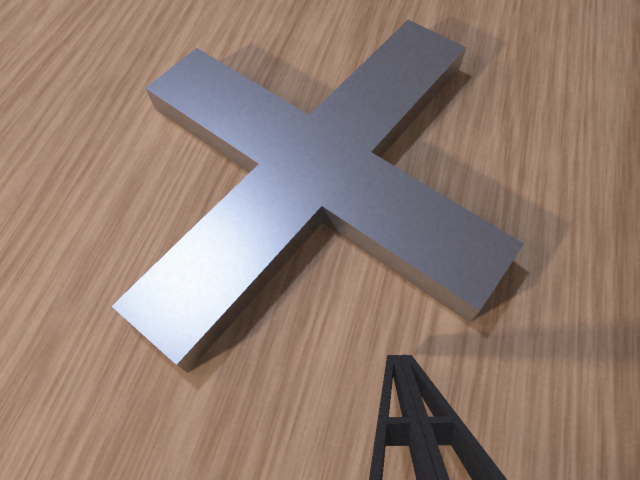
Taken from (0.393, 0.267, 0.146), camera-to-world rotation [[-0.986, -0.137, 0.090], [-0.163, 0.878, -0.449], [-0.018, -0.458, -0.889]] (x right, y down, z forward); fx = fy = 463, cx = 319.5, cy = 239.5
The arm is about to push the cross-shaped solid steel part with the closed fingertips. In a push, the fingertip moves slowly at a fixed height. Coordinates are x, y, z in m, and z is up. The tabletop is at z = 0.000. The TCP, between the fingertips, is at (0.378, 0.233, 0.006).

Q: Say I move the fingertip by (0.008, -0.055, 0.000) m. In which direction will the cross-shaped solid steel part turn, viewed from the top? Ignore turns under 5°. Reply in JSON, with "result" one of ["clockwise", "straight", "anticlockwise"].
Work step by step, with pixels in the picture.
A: The push goes from (399, 361) to (389, 201).
In the picture, it goes mostly up.
The center of mass is at (315, 167).
The push's line passes right of the center of mass.
Pushing up, right of the center of mass, turns it counterclockwise.
Answer: {"result": "anticlockwise"}

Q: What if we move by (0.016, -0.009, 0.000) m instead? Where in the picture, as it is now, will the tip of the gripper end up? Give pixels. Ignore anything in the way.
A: (350, 324)
